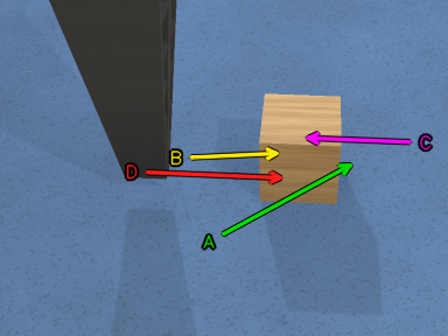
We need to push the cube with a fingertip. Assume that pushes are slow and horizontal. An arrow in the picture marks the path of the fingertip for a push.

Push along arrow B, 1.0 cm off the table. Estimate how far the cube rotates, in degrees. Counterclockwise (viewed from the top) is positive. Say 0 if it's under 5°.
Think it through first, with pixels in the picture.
The push goes from [191, 157] to [276, 153].
In the picture, it goes mostly right.
The center of mass is at [300, 148].
The push's line passes through the center of mass.
Pushing right, through the center of mass, slides it with almost no turn.
Answer: 0
